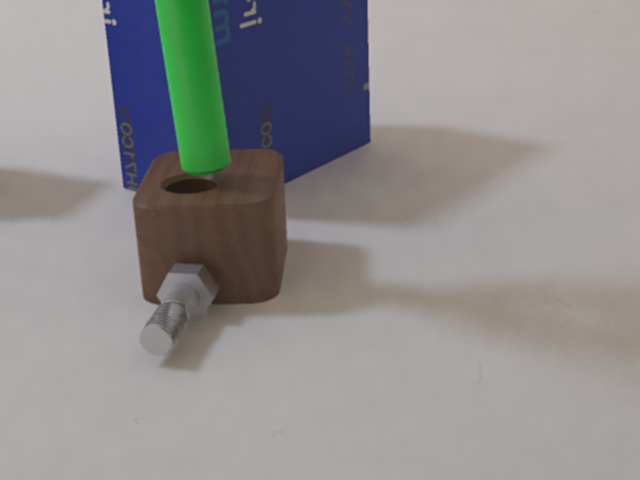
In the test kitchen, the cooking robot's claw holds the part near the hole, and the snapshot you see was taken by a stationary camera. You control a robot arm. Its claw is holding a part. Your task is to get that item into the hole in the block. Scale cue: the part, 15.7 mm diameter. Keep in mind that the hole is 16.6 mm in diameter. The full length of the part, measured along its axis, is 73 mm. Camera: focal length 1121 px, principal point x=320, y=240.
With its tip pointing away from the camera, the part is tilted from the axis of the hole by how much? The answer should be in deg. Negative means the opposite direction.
-1
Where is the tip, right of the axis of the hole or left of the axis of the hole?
Right
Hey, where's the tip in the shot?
x=207, y=168
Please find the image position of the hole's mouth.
x=190, y=183
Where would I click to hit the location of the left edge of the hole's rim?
x=164, y=185
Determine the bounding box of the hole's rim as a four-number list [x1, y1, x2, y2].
[164, 174, 216, 192]
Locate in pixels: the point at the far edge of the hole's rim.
x=190, y=174
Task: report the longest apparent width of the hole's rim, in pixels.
52
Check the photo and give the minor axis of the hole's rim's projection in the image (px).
18
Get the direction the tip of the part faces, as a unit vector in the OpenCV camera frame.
[0.10, 0.92, 0.38]
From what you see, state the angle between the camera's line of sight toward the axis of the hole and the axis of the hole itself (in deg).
70
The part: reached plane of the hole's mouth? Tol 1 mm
No
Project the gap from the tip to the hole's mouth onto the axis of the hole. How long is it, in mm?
4.0 mm
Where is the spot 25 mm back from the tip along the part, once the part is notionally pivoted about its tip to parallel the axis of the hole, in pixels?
x=200, y=93
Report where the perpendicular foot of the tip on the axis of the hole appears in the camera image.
x=189, y=171
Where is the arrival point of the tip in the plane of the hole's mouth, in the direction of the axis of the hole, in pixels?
x=208, y=180
